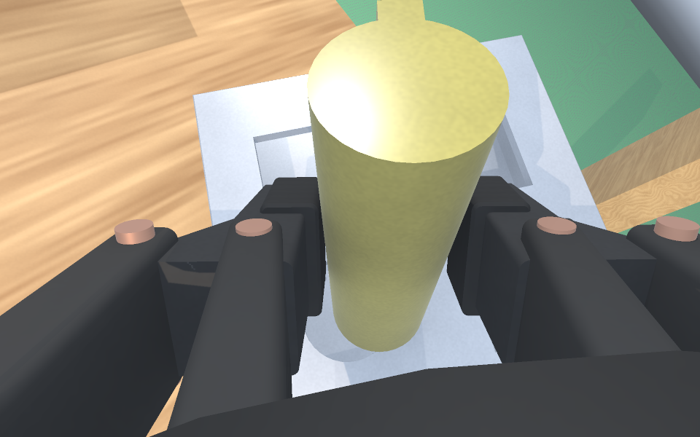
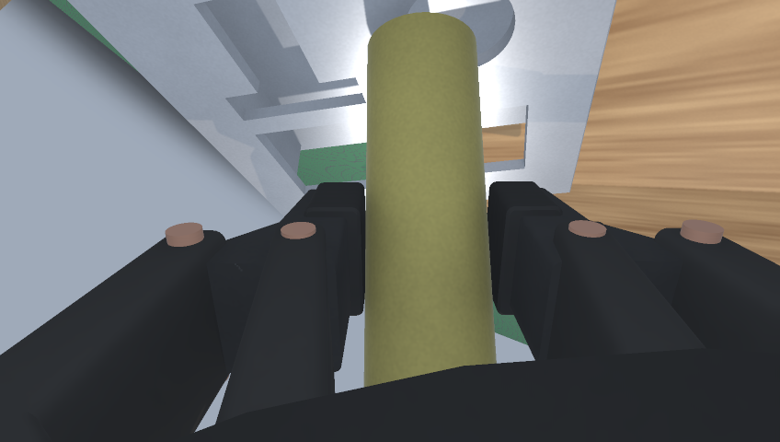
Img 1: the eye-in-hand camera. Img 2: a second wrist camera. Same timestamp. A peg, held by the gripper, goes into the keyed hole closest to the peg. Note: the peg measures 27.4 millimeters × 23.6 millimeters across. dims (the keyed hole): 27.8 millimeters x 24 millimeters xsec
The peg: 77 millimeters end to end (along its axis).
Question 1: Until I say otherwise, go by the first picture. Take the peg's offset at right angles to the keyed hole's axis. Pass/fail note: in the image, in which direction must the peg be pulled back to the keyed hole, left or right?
Left

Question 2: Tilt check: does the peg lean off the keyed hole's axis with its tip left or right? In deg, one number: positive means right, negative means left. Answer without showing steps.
2

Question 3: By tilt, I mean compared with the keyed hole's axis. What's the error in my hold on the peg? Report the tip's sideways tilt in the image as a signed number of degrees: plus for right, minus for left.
2°

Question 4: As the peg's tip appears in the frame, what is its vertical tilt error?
Tip tilted down

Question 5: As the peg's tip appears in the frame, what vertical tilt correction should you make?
Tip tilted up

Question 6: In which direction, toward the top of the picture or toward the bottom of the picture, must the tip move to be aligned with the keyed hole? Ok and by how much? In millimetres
Down, 2 mm

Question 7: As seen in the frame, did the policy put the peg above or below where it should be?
Above

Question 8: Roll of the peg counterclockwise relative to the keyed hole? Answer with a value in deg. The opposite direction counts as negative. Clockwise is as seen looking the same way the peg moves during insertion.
-13
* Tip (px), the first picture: (377, 306)
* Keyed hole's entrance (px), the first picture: (347, 315)
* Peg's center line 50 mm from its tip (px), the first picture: (391, 205)
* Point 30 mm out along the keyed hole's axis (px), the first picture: (349, 297)
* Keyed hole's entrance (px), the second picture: (458, 30)
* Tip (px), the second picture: (421, 50)
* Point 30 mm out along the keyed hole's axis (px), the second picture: (464, 143)
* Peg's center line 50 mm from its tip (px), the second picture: (427, 280)
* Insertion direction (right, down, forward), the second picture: [0.03, -0.90, 0.44]
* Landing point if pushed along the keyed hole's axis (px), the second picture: (421, 36)
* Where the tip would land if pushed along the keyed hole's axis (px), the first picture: (376, 308)

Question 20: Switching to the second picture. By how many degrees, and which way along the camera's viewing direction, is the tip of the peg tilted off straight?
11° toward the camera

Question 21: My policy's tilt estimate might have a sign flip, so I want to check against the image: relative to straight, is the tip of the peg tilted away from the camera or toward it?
The tip is tilted toward the camera.

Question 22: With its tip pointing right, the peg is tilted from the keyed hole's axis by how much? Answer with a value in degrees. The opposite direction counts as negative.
0

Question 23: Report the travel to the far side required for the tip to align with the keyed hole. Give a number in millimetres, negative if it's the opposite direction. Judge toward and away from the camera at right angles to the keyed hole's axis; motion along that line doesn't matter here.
-1

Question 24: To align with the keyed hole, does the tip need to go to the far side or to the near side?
Near side
